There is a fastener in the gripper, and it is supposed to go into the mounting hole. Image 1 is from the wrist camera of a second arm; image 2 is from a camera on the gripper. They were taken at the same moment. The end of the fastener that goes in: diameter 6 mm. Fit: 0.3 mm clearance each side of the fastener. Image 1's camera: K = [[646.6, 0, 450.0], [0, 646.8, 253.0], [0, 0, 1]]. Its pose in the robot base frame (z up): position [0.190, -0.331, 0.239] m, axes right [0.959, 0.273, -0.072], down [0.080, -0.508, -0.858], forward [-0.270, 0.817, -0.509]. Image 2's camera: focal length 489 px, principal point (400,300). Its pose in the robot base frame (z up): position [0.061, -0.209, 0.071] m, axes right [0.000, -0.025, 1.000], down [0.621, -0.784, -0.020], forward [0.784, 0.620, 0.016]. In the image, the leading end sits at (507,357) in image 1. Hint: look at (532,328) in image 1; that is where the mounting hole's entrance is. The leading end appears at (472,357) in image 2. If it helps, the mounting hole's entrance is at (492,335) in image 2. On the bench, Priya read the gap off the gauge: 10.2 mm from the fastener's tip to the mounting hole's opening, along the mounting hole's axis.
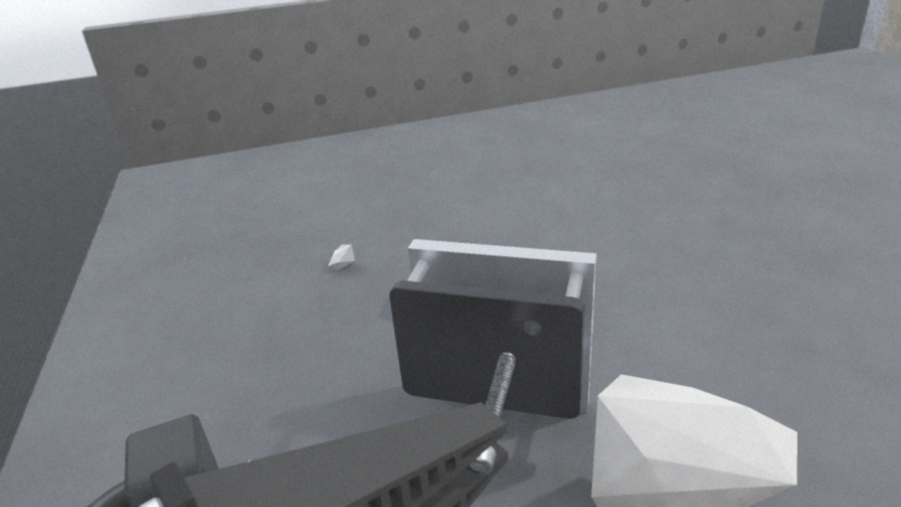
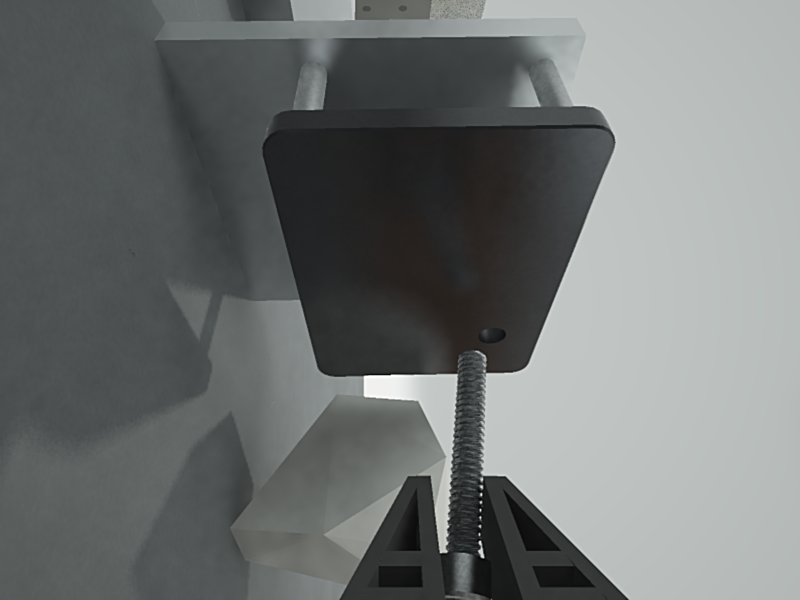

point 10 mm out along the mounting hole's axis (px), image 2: (498,373)
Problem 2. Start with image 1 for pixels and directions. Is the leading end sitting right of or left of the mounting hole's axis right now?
left
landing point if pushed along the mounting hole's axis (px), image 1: (513,340)
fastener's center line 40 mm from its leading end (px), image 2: (462,567)
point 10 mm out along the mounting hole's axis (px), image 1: (527,345)
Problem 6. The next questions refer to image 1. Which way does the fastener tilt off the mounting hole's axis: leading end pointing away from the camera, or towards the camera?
towards
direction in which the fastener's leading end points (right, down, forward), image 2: [0.13, -0.77, 0.63]
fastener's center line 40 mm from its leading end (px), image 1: (480,453)
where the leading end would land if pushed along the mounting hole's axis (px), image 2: (467,318)
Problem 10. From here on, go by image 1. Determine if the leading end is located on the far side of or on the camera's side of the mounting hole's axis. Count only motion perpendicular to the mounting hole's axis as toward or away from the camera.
far side
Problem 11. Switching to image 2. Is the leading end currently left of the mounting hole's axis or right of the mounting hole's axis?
left
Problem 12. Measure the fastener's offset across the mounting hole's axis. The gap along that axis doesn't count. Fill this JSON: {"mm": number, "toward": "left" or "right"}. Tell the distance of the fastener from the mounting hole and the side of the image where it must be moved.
{"mm": 5.0, "toward": "right"}
